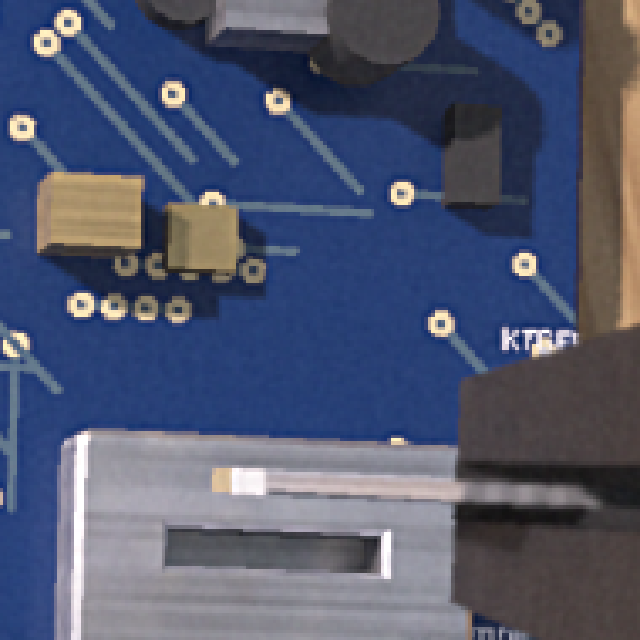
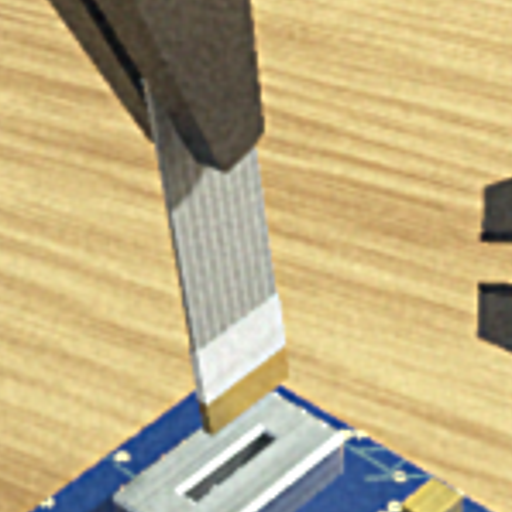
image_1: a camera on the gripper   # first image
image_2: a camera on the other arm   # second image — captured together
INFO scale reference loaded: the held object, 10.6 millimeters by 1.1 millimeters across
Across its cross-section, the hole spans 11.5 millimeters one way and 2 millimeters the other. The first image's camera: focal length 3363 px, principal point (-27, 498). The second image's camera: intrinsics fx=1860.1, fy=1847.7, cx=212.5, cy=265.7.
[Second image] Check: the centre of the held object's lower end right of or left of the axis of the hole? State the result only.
Right

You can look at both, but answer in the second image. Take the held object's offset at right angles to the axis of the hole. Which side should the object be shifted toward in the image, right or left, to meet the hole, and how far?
Left, 2.1 mm

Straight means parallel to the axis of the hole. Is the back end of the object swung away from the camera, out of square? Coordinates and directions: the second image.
Yes

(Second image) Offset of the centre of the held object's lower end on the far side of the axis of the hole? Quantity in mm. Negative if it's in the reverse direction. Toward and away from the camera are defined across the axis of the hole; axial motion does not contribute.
-1.6

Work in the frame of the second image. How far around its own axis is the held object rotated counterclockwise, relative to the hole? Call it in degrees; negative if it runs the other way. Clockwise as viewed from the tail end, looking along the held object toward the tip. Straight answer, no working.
0.0

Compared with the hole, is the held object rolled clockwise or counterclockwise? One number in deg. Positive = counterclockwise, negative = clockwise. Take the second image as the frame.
0.0

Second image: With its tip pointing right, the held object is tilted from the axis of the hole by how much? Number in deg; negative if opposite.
3.9
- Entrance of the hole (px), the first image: (277, 550)
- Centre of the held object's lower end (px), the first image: (318, 484)
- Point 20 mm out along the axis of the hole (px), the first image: (386, 524)
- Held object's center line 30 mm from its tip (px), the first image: (518, 493)
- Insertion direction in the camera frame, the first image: [-0.16, 0.07, 0.98]
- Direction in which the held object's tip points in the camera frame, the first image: [-0.17, -0.02, 0.99]
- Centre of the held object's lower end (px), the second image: (247, 404)
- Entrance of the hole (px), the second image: (229, 463)
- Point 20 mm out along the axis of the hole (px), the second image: (217, 309)
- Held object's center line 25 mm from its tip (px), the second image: (212, 185)
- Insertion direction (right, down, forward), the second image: [0.06, 0.77, 0.63]
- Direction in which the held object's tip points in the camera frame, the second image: [0.13, 0.80, 0.58]
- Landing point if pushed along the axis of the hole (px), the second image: (251, 473)
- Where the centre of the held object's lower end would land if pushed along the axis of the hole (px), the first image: (270, 498)
